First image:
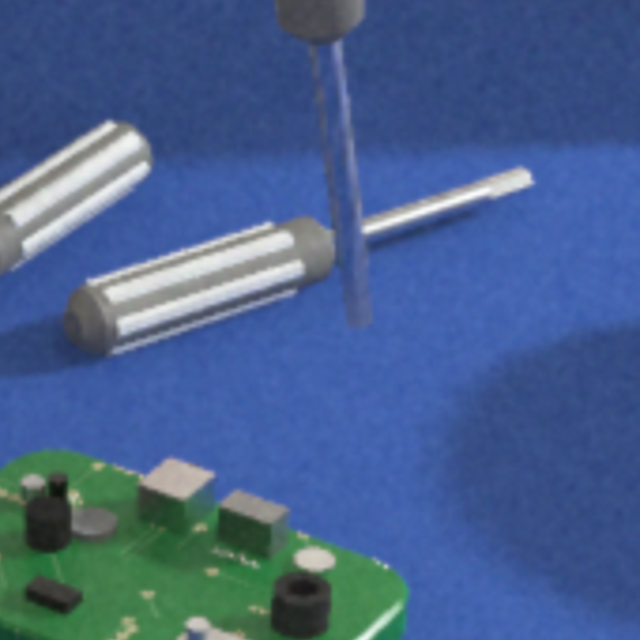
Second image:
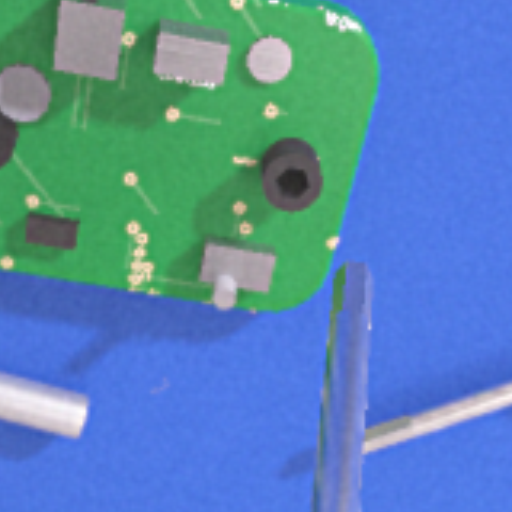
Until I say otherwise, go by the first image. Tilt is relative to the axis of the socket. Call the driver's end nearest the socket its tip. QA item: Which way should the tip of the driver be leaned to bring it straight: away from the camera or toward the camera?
The tip should be leaned 3° toward the camera.
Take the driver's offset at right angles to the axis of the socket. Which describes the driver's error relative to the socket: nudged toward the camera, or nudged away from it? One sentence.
It's nudged away from the camera.
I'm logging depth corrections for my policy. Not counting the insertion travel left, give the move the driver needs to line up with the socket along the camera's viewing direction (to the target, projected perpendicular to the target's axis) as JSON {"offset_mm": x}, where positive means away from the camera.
{"offset_mm": -5}
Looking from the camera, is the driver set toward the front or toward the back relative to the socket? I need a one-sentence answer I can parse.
It is set toward the back.
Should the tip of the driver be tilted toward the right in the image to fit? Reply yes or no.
no
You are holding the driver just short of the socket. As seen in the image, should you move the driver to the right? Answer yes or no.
No
